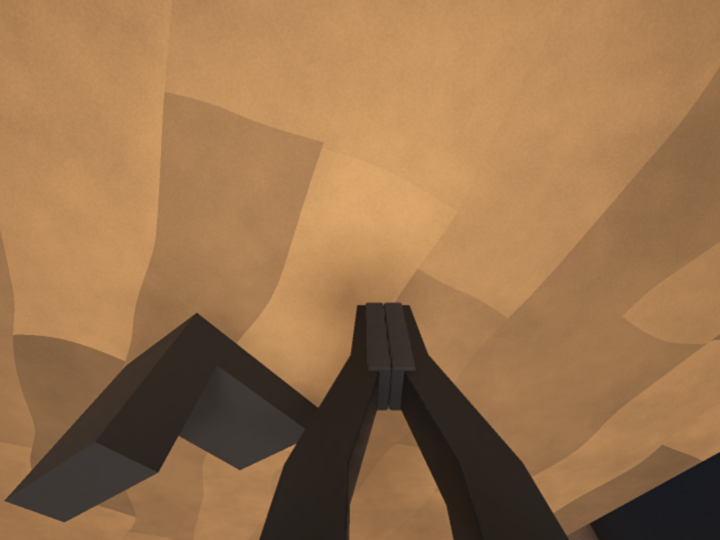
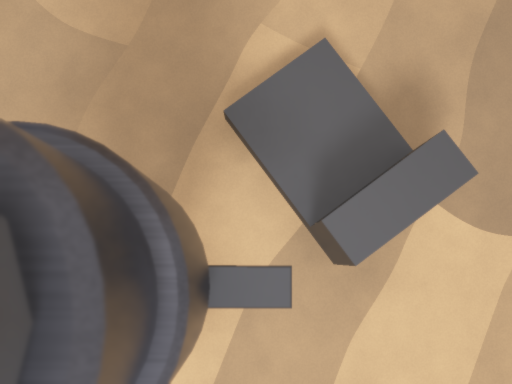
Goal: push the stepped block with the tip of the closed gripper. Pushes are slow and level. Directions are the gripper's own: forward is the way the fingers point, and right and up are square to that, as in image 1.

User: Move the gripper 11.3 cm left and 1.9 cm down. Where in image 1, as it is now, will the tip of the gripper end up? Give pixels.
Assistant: [130, 354]

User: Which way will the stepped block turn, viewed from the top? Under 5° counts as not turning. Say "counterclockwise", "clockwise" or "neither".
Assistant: counterclockwise

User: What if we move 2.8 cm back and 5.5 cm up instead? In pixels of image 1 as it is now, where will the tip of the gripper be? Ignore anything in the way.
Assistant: [400, 218]
